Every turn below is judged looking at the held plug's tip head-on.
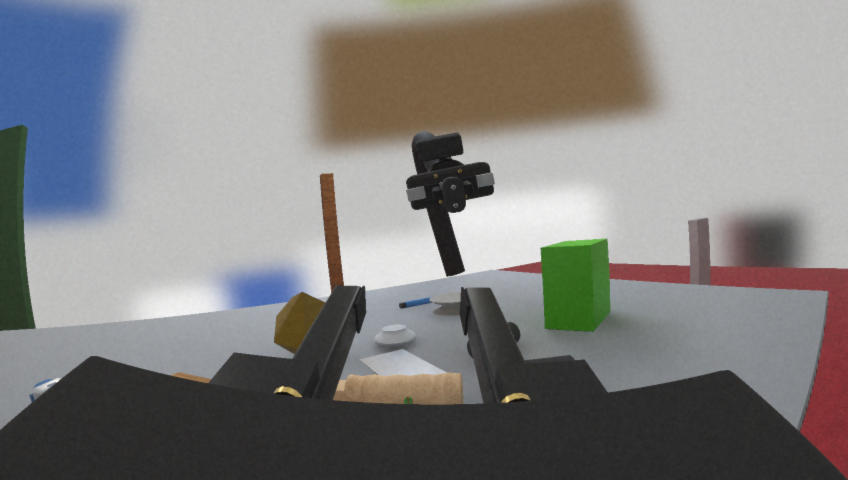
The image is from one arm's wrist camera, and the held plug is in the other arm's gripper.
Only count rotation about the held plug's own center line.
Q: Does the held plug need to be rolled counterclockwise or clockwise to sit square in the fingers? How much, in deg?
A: Counterclockwise, 5°
